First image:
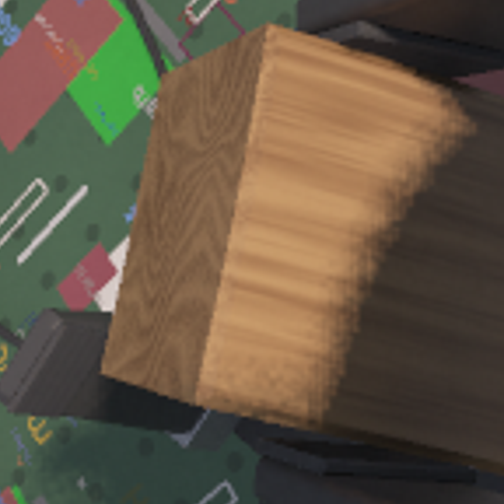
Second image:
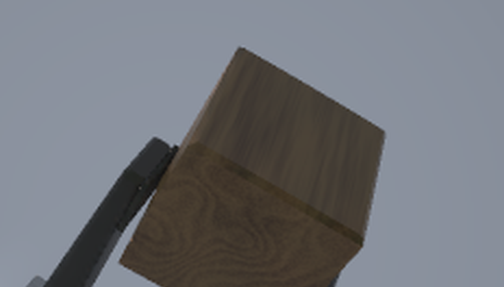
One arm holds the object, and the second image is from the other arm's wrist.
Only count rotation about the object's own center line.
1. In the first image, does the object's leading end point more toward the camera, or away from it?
Away
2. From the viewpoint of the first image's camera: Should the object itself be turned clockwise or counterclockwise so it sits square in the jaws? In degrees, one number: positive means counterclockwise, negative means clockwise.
+6.9
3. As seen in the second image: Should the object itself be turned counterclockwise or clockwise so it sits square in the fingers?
Clockwise
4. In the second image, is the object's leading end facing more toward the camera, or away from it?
Toward
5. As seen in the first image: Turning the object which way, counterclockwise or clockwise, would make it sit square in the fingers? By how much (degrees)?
6.9° counterclockwise
